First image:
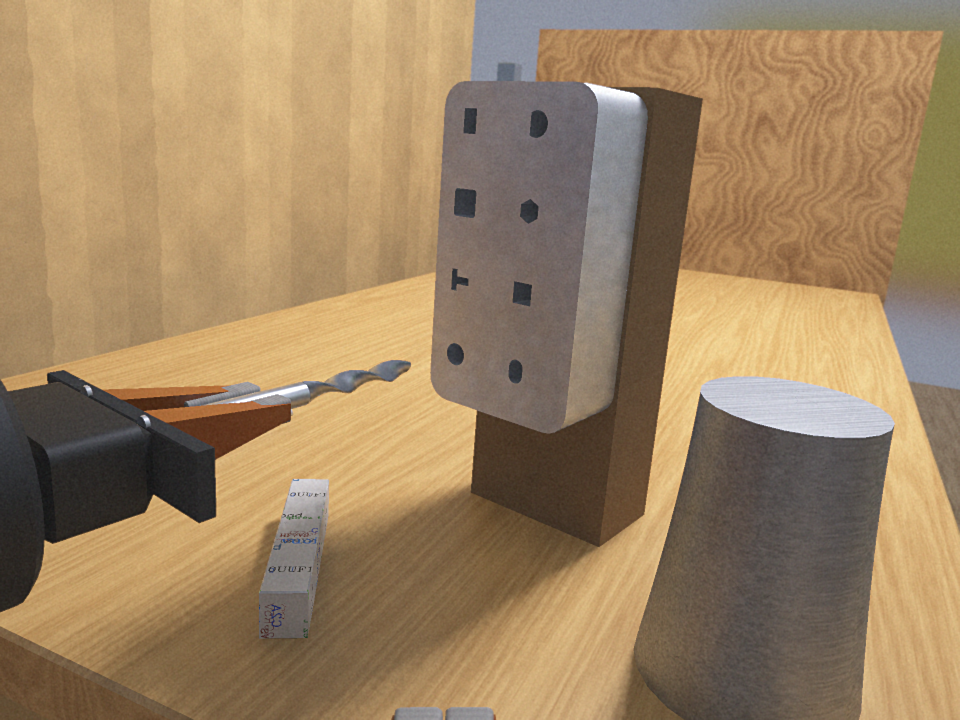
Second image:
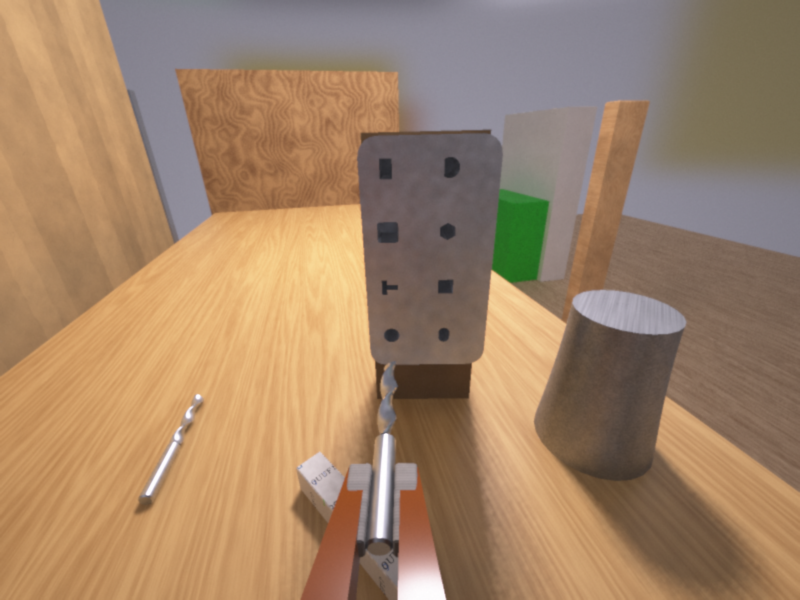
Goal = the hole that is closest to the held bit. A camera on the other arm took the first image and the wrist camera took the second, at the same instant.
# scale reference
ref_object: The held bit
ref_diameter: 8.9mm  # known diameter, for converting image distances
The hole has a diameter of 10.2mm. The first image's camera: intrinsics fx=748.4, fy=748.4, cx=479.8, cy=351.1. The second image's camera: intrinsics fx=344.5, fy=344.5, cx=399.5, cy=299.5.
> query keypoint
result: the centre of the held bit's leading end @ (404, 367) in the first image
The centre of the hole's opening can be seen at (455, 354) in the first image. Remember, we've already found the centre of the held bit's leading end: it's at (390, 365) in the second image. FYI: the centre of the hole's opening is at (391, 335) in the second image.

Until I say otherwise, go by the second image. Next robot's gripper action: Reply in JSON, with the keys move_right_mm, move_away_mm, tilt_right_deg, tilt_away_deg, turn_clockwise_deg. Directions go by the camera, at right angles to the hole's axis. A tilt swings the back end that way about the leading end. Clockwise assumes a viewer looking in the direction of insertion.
{"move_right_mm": -0.3, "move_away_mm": 0.0, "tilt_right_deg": 0, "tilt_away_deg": 0, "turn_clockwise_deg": 0}
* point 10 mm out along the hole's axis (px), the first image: (440, 358)
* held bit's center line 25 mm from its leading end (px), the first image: (360, 378)
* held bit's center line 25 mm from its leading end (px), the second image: (388, 396)
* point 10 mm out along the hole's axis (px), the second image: (391, 343)
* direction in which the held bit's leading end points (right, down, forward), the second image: [0.01, -0.43, 0.90]
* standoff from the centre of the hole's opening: 32.9 mm
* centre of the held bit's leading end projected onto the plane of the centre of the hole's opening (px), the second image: (392, 335)
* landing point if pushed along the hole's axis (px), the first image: (455, 354)
